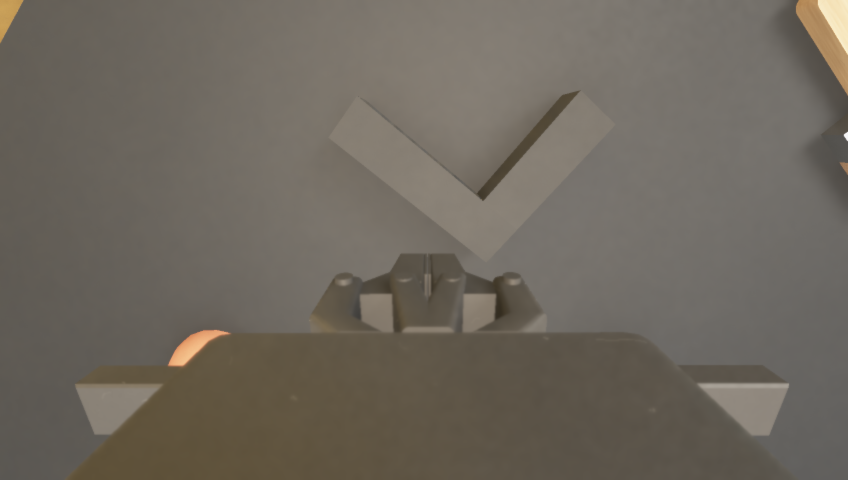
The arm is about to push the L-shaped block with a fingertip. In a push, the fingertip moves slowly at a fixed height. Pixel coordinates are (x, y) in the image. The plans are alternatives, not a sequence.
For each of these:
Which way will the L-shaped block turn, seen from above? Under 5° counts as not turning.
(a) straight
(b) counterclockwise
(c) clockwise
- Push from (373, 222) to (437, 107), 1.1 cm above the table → c
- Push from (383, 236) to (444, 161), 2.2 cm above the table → c
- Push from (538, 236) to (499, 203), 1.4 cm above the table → a
